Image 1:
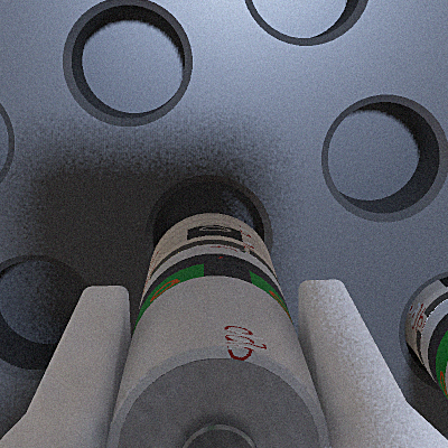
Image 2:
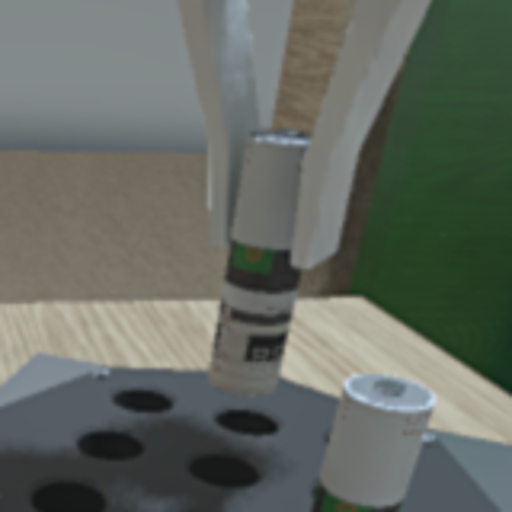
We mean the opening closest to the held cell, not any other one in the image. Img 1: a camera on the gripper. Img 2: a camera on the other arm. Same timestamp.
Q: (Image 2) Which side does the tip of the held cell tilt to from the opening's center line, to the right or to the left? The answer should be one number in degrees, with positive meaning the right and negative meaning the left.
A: 0
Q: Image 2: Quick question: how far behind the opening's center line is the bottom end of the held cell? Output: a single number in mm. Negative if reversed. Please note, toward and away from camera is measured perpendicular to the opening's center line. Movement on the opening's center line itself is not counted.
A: +0.2
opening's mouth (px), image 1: x=208, y=238
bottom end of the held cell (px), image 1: x=211, y=273
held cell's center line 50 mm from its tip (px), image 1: x=215, y=379
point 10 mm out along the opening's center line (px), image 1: x=209, y=249
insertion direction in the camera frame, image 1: [-0.01, -0.07, 1.00]
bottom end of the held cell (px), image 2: x=242, y=382
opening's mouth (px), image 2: x=225, y=467
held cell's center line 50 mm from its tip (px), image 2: x=274, y=214
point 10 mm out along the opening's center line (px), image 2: x=230, y=440
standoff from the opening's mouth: 30.1 mm
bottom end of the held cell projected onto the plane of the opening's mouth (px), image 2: x=226, y=467
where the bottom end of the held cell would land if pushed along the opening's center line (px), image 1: x=209, y=237
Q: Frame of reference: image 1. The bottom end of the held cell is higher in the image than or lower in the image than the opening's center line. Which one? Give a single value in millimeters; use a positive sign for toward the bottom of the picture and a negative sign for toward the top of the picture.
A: -0.3
